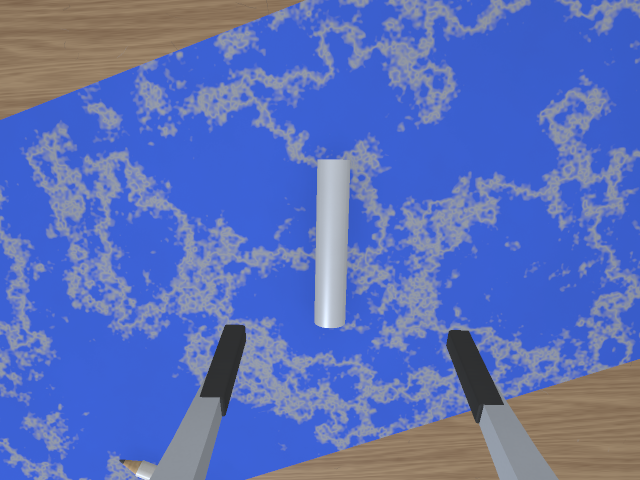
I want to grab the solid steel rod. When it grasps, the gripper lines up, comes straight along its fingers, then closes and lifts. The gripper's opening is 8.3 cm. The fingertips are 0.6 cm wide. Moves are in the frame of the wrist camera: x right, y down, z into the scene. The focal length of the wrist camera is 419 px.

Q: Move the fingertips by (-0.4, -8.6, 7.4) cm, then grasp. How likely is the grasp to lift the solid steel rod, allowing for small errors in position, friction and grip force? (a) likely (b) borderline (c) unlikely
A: c

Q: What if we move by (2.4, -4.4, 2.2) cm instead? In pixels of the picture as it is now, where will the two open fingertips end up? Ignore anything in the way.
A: (305, 228) and (483, 232)

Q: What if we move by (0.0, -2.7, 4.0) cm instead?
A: (259, 262) and (422, 266)
